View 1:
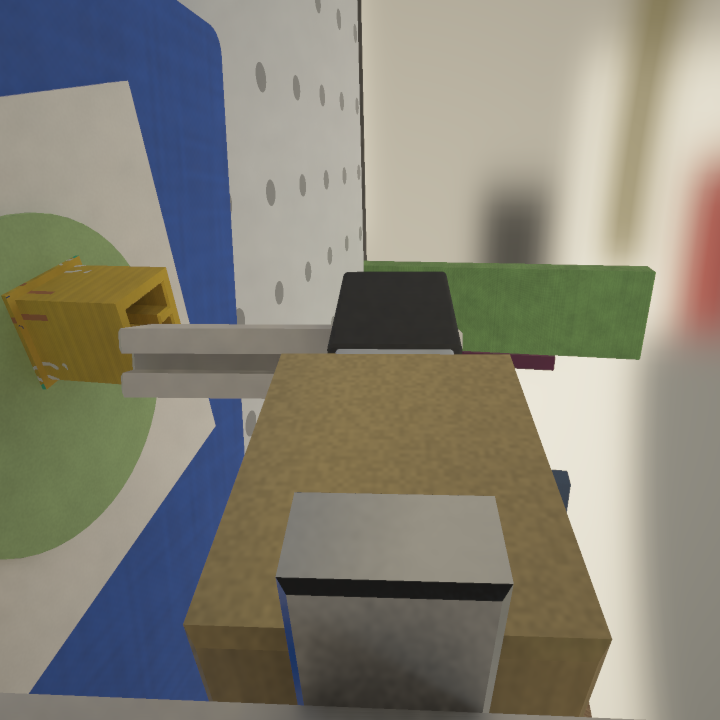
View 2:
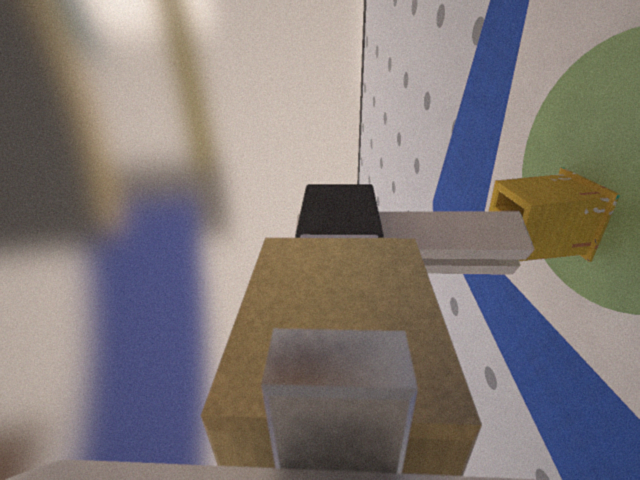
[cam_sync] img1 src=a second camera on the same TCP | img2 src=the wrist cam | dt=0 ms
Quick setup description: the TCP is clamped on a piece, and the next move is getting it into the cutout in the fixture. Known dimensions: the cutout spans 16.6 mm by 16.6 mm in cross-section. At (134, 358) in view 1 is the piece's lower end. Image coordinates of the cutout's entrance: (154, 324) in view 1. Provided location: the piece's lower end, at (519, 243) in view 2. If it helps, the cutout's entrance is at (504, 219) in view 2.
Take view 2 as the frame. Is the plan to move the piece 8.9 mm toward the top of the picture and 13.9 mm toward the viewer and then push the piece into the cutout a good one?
No. That move goes the wrong way. Tilt the piece's rear end 6.1° toward the bottom of the picture and 6.2° toward the viewer, pivoting on its tip. Turn it 24.1° anticlockwise, as seen from its rear end. Shift the piece 8.9 mm toward the top of the picture and 13.9 mm away from the viewer. Then slide it straight in.

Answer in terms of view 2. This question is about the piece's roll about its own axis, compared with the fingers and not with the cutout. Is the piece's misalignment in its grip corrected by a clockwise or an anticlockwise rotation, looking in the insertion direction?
Anticlockwise
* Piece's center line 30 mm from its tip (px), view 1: (261, 359)
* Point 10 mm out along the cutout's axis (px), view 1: (189, 326)
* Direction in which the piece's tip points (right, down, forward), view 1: [-1.00, -0.01, 0.06]
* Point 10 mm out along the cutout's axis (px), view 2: (479, 222)
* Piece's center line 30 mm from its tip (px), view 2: (428, 243)
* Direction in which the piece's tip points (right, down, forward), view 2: [1.00, 0.01, -0.06]
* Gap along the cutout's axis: 4.6 mm
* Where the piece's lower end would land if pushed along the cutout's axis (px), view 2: (532, 242)
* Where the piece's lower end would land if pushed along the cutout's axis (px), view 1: (117, 357)
